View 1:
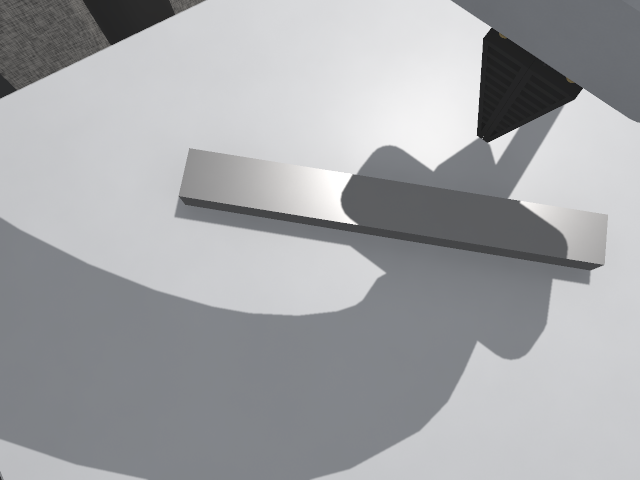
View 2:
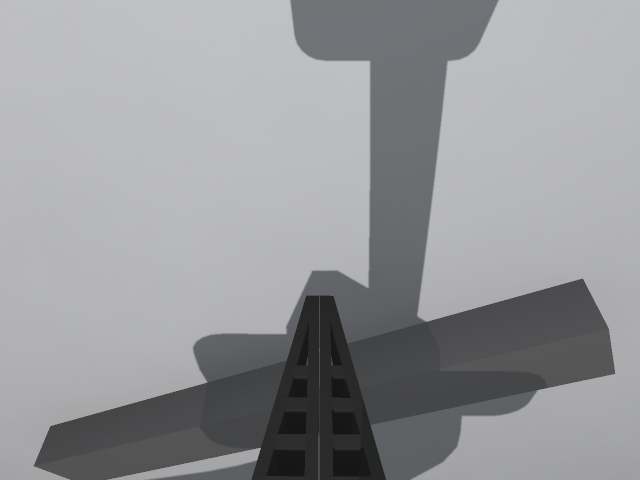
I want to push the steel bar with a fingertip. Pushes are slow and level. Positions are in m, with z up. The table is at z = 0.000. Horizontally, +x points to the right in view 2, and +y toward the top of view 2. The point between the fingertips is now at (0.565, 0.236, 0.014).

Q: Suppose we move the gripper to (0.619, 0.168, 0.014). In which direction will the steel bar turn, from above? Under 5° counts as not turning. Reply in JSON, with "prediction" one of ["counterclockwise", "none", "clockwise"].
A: {"prediction": "clockwise"}

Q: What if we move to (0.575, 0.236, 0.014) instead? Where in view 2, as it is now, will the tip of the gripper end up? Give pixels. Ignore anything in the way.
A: (355, 308)
